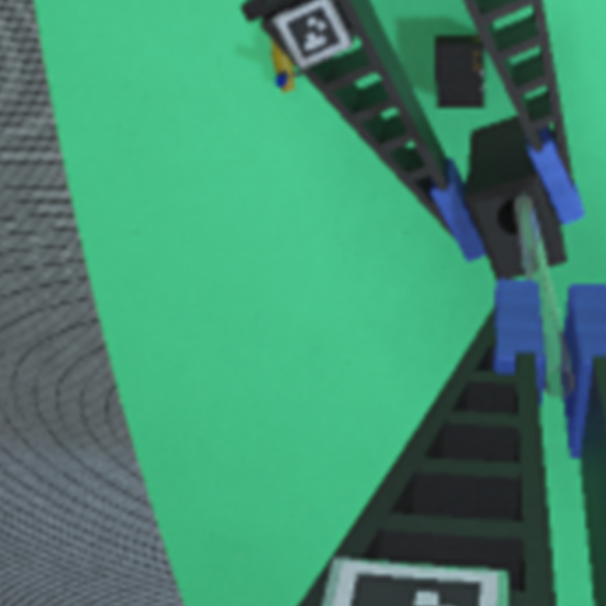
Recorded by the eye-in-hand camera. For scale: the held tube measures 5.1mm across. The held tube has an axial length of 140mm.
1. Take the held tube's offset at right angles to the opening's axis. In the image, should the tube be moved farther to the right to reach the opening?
No
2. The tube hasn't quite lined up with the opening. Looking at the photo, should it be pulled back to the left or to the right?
It should be pulled back to the left.
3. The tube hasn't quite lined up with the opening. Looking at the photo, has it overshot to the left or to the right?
It has overshot to the right.
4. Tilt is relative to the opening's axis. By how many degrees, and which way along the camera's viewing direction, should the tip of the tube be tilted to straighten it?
9.5° toward the camera
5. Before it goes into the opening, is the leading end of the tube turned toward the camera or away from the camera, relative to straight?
away
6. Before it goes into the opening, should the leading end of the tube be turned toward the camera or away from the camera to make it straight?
toward
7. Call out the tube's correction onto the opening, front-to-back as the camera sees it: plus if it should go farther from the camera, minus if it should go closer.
+5 mm
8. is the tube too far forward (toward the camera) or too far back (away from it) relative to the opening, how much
too far forward, 5 mm
